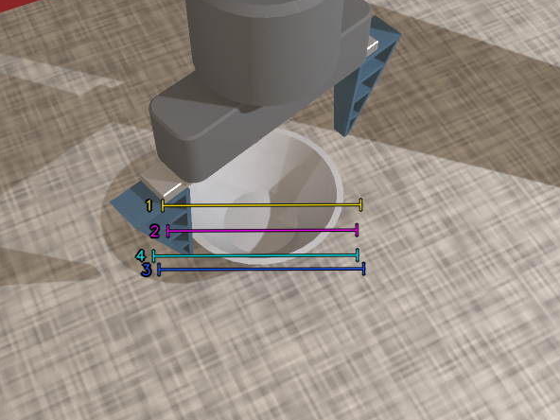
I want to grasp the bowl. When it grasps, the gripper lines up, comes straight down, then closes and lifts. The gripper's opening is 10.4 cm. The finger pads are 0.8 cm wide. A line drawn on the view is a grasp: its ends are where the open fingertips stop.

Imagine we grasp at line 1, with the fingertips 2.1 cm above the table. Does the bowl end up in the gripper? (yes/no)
yes
